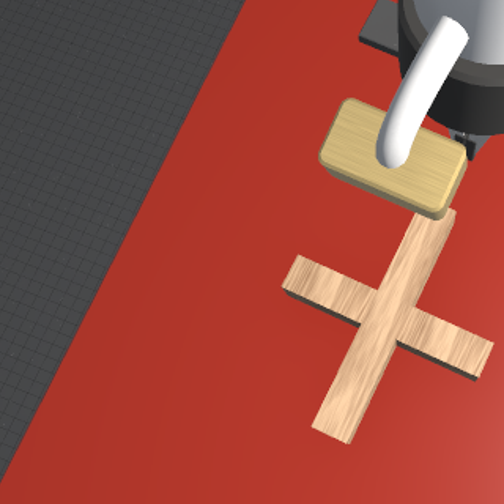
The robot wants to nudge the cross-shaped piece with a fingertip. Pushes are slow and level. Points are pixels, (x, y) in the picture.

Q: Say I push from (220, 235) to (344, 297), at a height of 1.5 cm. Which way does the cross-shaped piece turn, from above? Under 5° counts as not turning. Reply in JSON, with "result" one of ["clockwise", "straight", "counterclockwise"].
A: {"result": "straight"}
